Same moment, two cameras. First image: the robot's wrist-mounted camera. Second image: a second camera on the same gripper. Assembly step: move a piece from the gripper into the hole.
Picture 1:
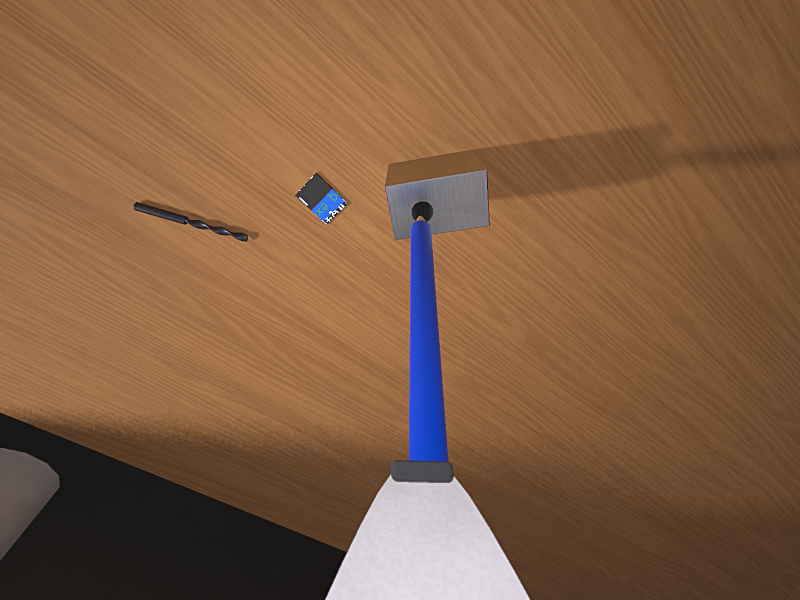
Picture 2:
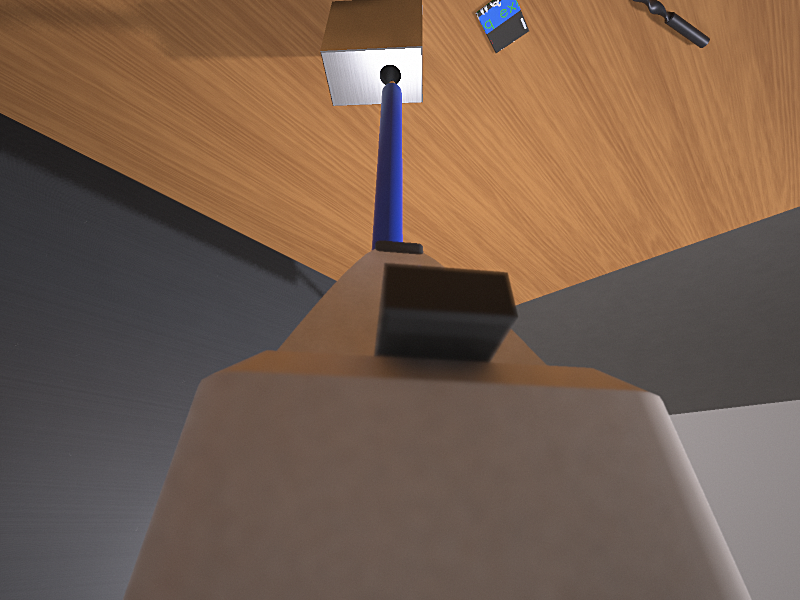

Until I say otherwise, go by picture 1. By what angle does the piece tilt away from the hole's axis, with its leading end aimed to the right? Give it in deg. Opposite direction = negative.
2

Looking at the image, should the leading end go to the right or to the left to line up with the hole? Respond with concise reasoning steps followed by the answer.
Leading end at [420, 215], hole at [422, 212]
Gap along the axis ≈ 4.3 mm
Pushed straight in, it lands at [420, 212]
Its miss has a component of 2.3 px to the left
Scale that way ≈ 2.09 px/mm
Offset = 2.3 / 2.09 = 1.1 mm
Final answer: right

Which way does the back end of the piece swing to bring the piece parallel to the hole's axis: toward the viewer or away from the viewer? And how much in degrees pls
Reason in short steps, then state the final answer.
If it were straight, the piece would be seen about 19° from end-on
It's seen about 28° from end-on
Its back end leans 28 - 19 = 9° away from the viewer, so its leading end points toward the viewer
Final answer: toward, 9°
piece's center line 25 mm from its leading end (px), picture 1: [421, 243]
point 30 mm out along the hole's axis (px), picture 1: [425, 236]
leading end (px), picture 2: [392, 81]
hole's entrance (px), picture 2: [390, 75]
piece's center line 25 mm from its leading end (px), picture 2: [391, 105]
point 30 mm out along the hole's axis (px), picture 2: [387, 114]
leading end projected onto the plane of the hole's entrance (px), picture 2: [392, 75]

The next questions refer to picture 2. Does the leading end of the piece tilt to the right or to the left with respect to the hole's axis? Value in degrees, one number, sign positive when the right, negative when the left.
-1
